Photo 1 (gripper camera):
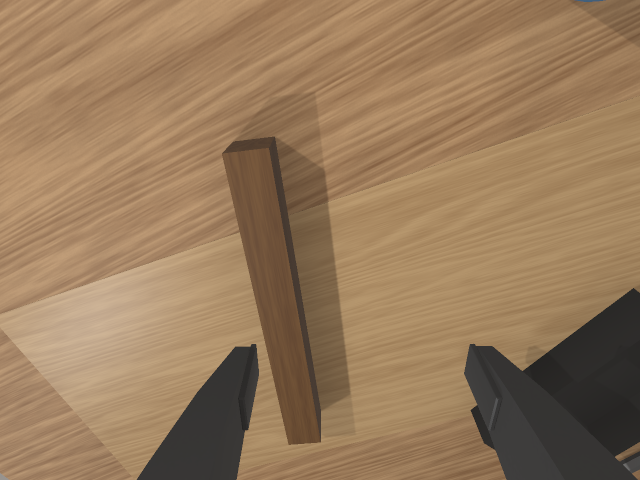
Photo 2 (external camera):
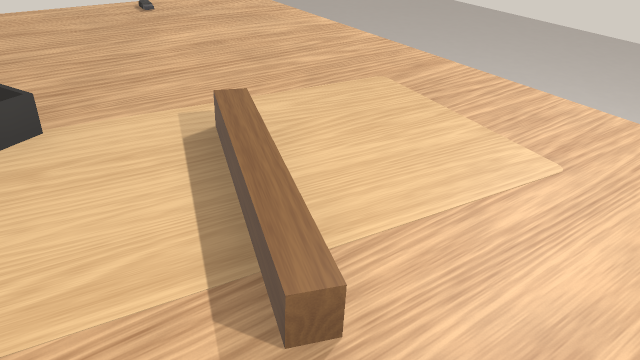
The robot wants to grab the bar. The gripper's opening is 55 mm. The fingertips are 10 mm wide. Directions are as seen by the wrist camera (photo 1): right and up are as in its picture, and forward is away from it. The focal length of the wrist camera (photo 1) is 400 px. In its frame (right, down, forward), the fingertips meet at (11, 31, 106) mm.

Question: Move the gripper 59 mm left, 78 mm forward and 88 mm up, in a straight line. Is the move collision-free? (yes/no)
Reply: yes
